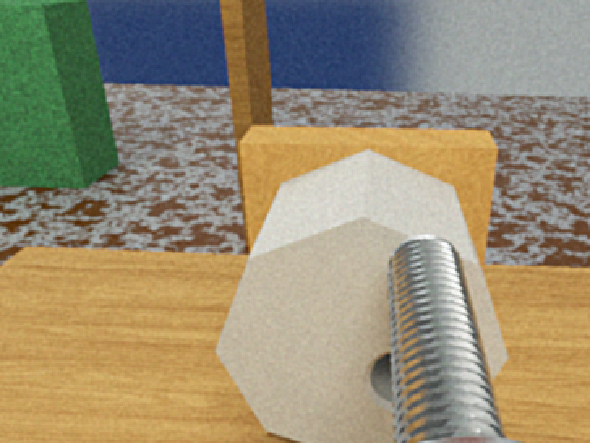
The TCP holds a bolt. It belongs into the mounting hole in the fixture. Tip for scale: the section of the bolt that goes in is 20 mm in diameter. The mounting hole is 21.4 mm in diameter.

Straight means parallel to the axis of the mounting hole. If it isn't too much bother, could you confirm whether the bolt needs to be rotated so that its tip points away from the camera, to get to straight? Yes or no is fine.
Yes

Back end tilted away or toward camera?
away

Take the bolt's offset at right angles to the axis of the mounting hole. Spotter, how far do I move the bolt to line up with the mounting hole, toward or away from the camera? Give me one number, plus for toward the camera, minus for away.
-44.2 mm

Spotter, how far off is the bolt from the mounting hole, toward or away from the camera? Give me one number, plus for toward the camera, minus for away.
+44.2 mm

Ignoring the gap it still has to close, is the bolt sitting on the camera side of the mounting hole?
Yes

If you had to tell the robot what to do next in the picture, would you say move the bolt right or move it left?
I'd say move it left.
